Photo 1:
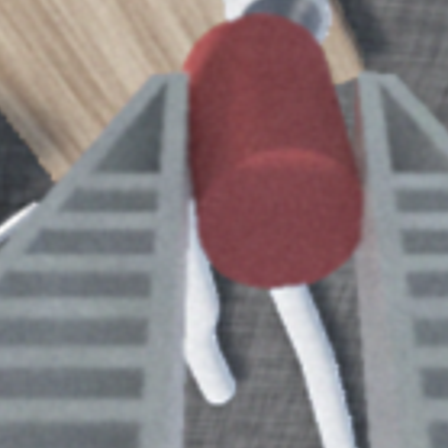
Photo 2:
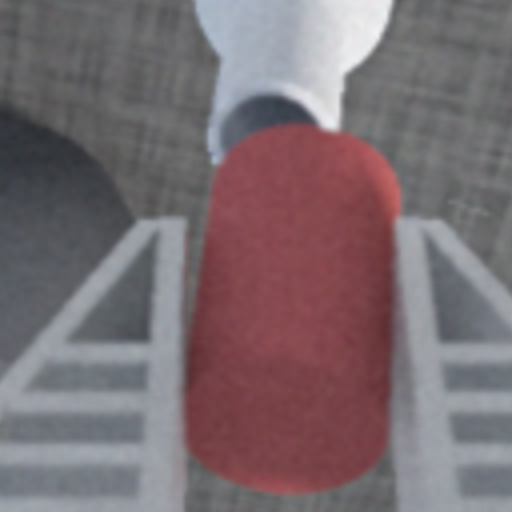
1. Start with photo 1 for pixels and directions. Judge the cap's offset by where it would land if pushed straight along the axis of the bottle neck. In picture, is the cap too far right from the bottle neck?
No
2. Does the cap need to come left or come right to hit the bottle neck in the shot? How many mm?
Right, 3 mm
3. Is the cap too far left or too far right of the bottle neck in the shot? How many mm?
Left, 3 mm
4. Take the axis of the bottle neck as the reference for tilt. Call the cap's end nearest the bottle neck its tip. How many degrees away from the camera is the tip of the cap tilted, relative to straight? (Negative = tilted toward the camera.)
11°
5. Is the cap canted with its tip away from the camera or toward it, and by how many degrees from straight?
Tip away from the camera, 11°
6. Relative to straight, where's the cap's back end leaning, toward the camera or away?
It's leaning toward the camera.
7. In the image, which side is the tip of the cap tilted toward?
Left
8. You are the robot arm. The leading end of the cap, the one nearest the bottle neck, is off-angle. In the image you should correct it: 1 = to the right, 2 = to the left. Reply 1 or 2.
1
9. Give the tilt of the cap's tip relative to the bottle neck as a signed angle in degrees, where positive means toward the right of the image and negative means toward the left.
-2°
